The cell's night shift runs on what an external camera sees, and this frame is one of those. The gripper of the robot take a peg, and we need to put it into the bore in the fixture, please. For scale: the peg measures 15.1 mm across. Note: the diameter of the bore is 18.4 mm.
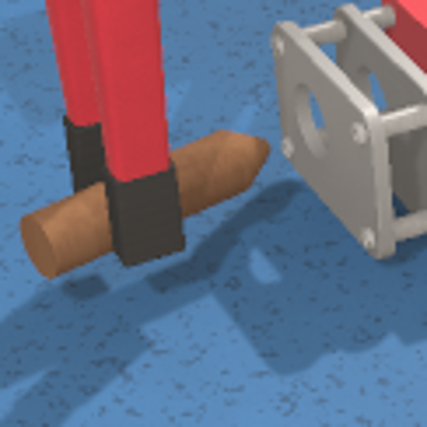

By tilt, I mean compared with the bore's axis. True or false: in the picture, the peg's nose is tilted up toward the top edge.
True

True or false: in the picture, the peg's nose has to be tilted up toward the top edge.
False

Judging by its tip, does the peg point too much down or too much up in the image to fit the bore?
up

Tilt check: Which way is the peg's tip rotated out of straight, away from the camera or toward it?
The tip is rotated 9.6° away from the camera.

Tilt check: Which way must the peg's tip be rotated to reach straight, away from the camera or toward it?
The tip must be rotated 9.6° toward the camera.

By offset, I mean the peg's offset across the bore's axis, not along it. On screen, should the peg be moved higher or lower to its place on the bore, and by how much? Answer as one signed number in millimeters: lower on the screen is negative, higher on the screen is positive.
+3 mm

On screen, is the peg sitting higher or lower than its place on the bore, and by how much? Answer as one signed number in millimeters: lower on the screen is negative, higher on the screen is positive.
-3 mm

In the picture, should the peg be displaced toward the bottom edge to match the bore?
No
